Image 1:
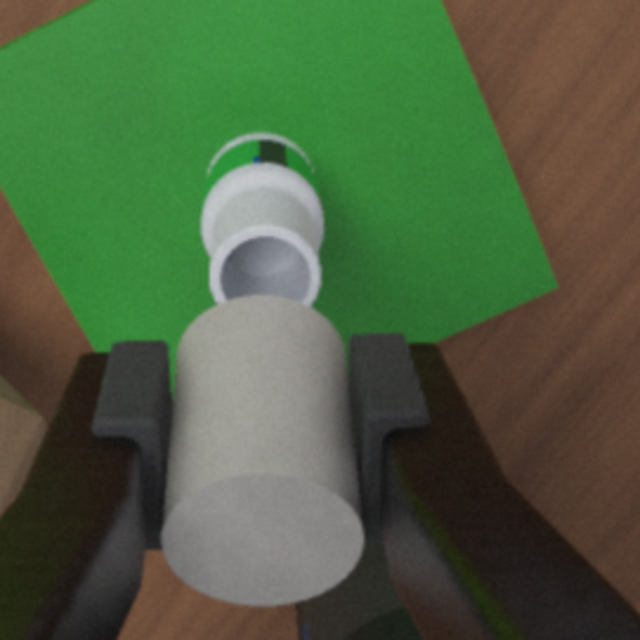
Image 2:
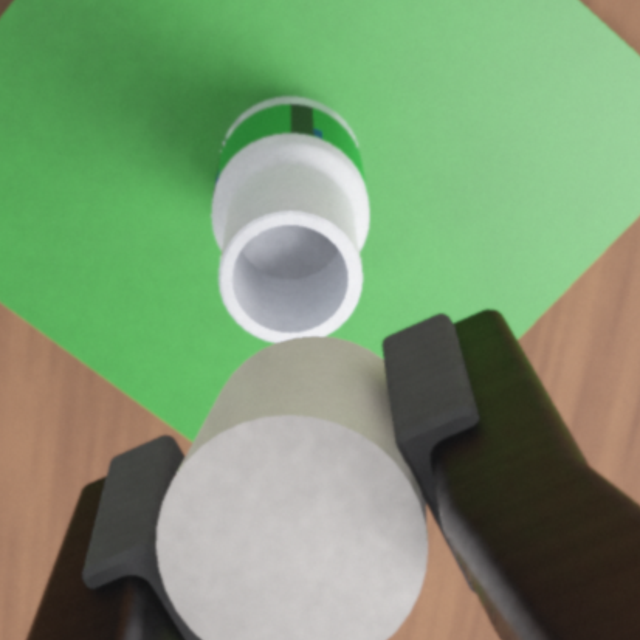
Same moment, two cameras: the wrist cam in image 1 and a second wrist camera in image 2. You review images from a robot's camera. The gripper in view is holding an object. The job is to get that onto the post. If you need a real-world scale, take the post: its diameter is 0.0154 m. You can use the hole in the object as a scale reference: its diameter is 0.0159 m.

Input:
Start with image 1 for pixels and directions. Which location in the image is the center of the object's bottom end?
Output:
(261, 361)
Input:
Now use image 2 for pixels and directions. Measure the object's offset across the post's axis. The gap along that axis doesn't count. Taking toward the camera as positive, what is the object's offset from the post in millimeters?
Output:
-3 mm
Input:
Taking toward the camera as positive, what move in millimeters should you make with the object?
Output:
3 mm
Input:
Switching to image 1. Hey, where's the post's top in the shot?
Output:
(265, 278)
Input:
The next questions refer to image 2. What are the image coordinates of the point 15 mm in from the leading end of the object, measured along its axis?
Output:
(304, 493)
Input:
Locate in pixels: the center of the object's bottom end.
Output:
(316, 439)
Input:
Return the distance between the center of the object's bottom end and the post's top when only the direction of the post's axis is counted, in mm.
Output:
32 mm
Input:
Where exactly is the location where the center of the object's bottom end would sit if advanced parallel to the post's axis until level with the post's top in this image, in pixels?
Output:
(311, 301)
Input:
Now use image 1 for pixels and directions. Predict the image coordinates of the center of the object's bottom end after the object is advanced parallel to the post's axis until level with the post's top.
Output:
(257, 257)
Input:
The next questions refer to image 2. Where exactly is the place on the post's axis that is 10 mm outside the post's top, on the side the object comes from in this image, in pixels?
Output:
(290, 315)
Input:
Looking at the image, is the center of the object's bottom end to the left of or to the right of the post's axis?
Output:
right
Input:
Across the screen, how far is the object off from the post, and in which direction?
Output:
2 mm to the right
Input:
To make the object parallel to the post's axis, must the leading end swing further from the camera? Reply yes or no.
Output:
no
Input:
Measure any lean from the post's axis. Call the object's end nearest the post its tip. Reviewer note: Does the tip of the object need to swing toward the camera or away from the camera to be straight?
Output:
The tip needs to swing 12.0° toward the camera.
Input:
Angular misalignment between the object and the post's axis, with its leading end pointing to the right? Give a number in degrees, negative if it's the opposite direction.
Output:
4.5
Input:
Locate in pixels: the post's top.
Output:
(290, 279)
